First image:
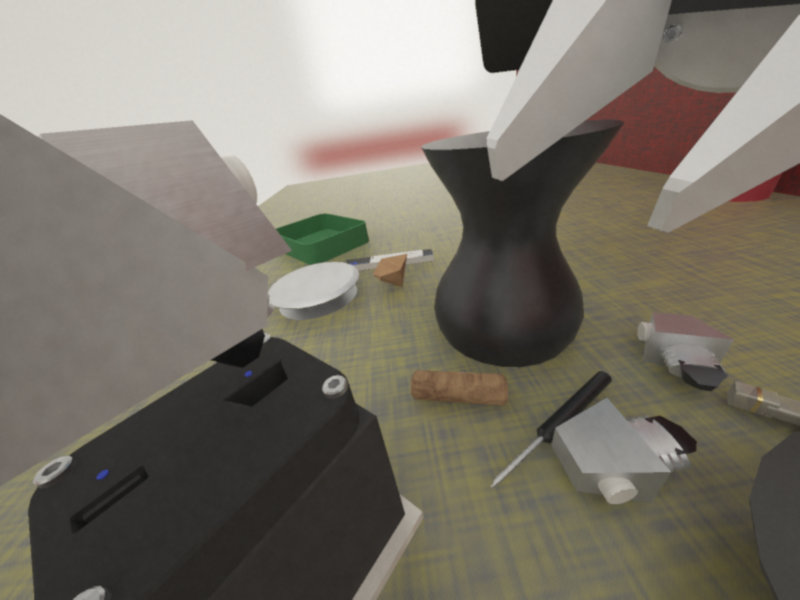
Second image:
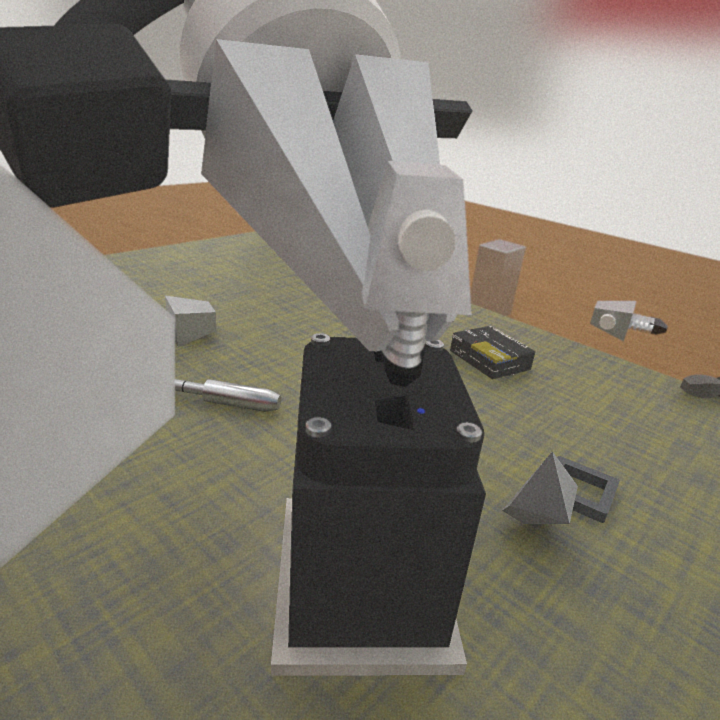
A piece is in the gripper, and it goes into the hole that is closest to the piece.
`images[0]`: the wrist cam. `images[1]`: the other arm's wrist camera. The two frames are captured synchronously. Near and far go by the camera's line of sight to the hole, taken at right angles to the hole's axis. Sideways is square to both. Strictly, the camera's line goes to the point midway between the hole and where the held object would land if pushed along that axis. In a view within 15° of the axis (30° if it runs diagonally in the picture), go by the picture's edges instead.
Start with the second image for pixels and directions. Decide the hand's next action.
It's lined up and straight, so guide it straight in.
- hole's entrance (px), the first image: (262, 384)
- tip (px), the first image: (247, 360)
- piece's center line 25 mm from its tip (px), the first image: (201, 278)
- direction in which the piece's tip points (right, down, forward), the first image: [0.13, 0.84, 0.52]
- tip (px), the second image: (396, 379)
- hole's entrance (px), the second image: (392, 410)
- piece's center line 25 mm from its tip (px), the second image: (407, 292)
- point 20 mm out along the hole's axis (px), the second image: (401, 346)
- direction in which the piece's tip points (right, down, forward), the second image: [-0.08, 0.88, 0.46]
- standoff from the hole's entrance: 9.8 mm
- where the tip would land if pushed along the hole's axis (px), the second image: (392, 410)
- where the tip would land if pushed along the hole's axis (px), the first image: (261, 384)
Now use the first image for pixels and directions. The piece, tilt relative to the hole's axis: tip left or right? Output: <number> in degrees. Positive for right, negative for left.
0
